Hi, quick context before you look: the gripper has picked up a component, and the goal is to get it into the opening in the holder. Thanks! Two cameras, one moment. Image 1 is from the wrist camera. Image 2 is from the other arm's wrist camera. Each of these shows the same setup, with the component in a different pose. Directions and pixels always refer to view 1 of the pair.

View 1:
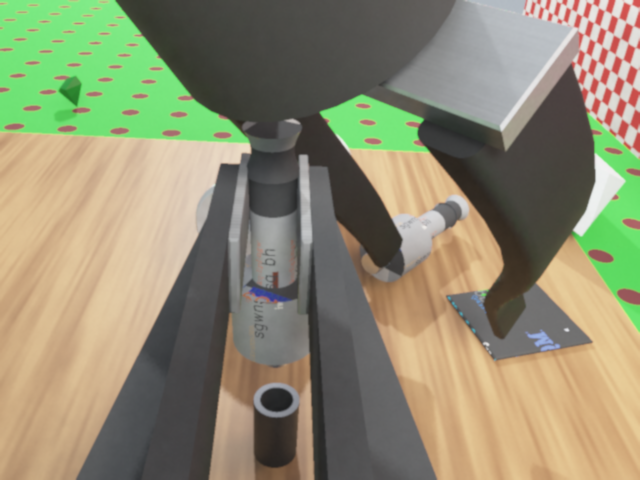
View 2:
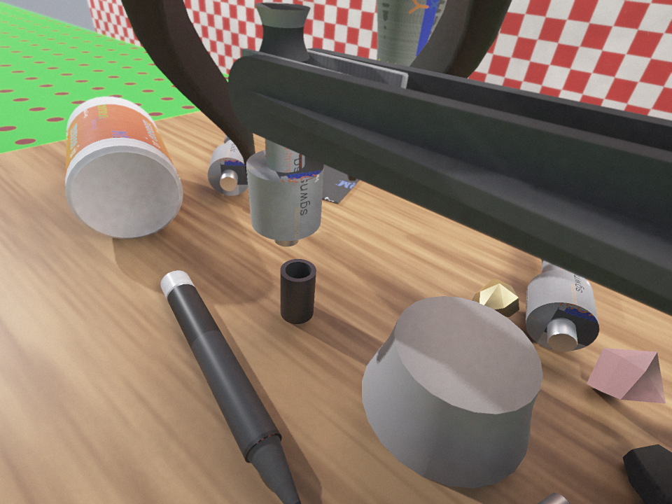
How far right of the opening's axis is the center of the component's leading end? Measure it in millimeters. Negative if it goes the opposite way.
-0.6

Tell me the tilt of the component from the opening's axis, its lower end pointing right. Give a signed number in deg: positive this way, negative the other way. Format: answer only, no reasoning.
+2
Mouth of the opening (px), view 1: (276, 399)
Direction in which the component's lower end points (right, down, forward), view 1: [-0.03, 0.84, 0.54]

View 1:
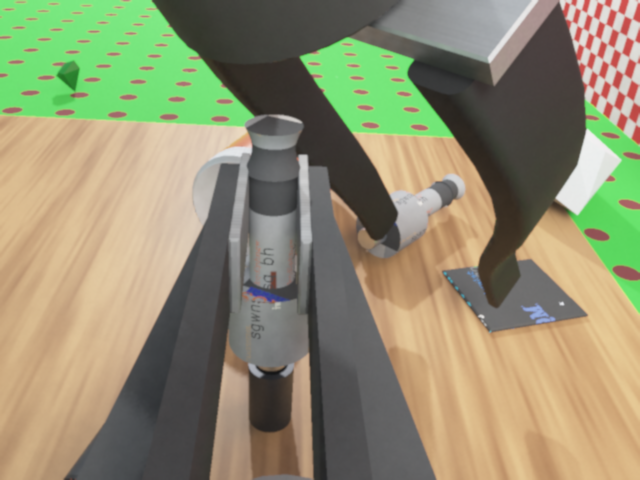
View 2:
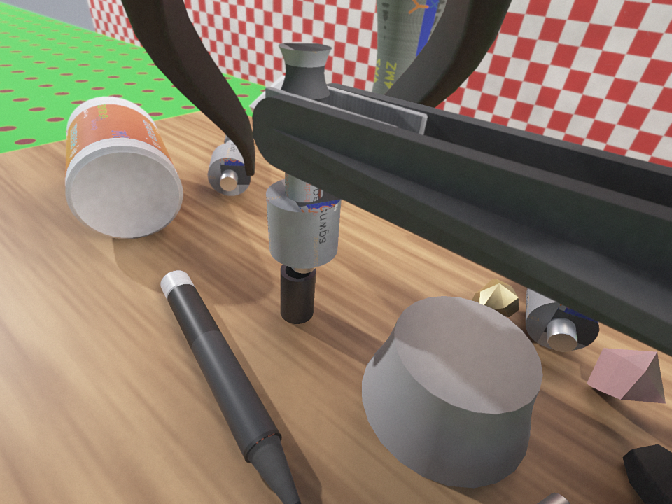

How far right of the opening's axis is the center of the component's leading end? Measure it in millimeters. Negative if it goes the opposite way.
0.0

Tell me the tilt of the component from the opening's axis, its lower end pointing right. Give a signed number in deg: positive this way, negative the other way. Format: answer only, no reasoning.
+1
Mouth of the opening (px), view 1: (271, 363)
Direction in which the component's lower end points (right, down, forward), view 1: [-0.05, 0.86, 0.51]

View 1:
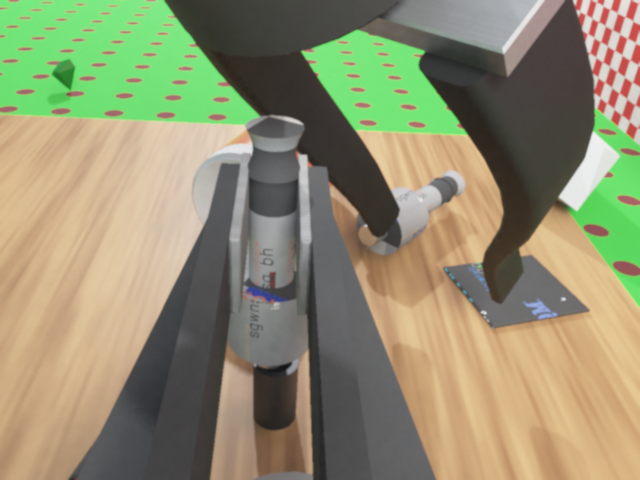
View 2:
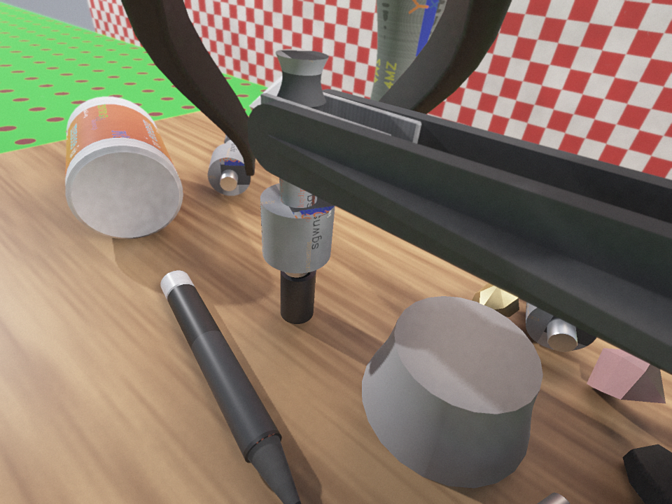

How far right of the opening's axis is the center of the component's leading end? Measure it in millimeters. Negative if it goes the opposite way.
-1.9

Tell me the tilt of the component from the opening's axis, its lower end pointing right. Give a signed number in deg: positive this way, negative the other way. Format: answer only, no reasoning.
0
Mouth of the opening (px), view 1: (276, 360)
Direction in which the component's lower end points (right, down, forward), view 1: [-0.06, 0.84, 0.53]

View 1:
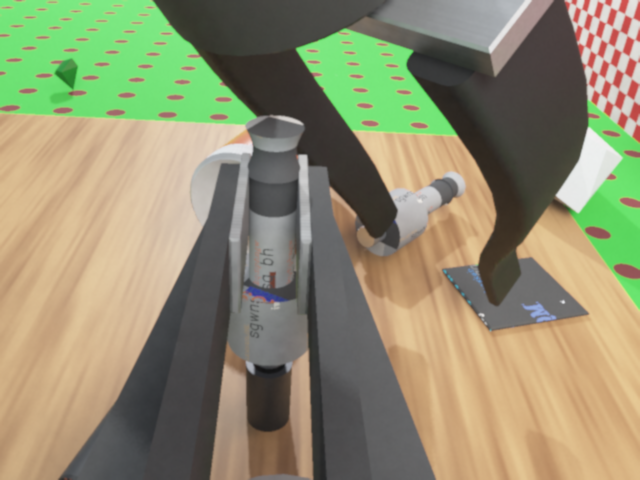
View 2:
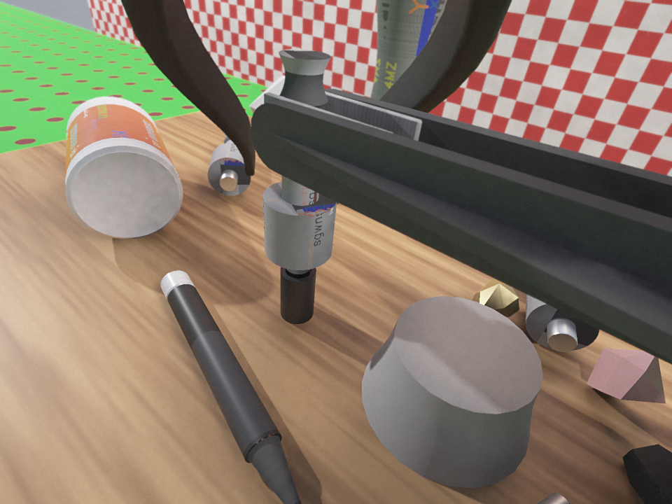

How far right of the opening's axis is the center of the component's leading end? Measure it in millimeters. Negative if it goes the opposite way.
0.0

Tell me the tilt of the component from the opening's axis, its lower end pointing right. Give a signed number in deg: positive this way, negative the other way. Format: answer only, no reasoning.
0
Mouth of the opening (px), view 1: (269, 361)
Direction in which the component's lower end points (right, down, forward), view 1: [-0.06, 0.84, 0.53]

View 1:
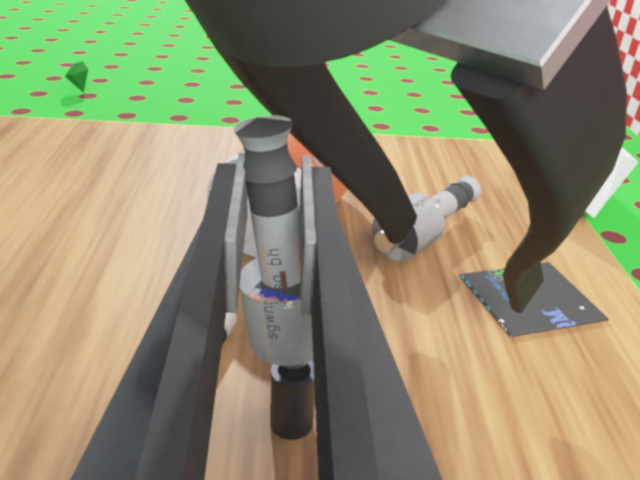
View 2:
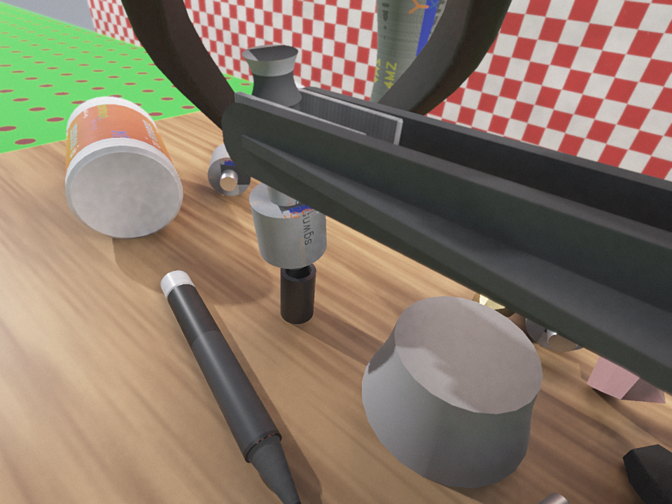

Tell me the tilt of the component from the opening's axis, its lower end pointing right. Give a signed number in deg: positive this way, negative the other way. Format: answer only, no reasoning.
+8
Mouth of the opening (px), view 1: (294, 369)
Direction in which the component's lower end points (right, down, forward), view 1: [0.08, 0.85, 0.53]

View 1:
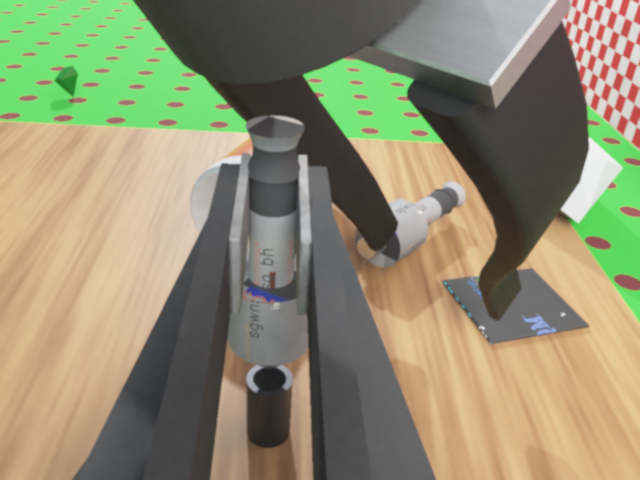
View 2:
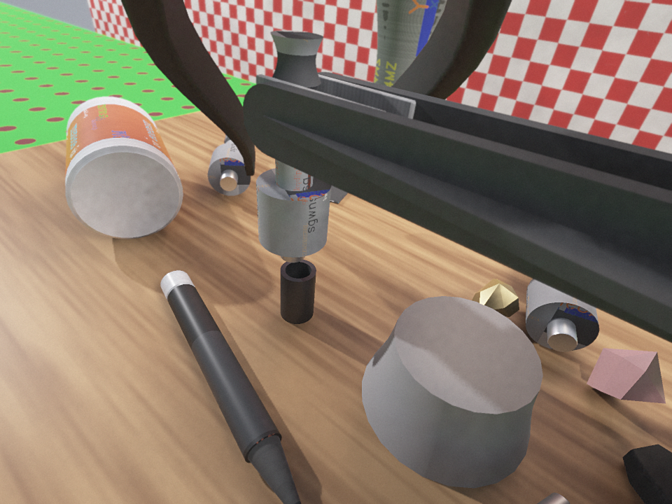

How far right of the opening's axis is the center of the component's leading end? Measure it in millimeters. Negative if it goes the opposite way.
-0.2

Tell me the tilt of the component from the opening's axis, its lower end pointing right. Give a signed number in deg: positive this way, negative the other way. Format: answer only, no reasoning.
0
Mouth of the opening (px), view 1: (269, 378)
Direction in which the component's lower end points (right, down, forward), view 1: [-0.06, 0.84, 0.53]
